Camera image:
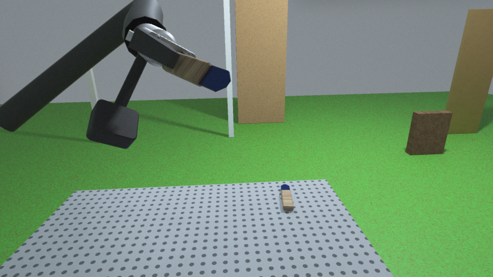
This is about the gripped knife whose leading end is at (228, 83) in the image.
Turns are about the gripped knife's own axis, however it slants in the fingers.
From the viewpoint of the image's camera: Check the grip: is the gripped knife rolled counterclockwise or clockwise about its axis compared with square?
Clockwise
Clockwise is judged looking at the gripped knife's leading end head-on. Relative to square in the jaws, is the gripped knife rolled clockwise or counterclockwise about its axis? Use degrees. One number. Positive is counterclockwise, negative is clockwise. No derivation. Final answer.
-14.6
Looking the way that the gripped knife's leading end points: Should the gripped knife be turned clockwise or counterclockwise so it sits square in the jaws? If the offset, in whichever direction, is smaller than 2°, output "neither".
Clockwise
